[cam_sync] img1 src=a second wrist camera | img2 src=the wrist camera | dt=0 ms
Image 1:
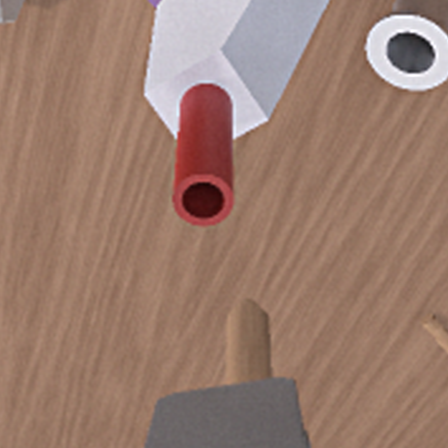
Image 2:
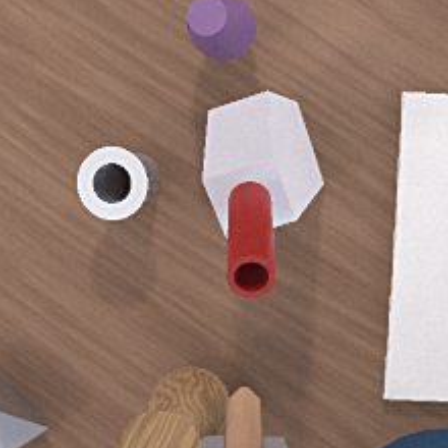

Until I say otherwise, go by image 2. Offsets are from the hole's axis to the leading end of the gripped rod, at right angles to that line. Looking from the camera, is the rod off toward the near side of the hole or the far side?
Far side

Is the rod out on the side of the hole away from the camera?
Yes
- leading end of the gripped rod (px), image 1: (248, 305)
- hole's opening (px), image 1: (203, 200)
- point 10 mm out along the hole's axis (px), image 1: (201, 240)
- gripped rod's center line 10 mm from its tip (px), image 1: (248, 359)
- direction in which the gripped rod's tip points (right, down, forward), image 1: [-0.02, -0.36, 0.93]
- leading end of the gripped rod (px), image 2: (244, 392)
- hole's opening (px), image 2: (251, 277)
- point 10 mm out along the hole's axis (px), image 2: (252, 309)
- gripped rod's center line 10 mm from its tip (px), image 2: (244, 435)
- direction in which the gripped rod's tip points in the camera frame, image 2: [-0.02, -0.36, 0.93]
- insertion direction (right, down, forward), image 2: [-0.03, -0.37, 0.93]
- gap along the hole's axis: 24 mm
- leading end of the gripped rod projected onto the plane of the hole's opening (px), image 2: (243, 304)
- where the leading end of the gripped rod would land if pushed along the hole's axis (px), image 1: (245, 201)
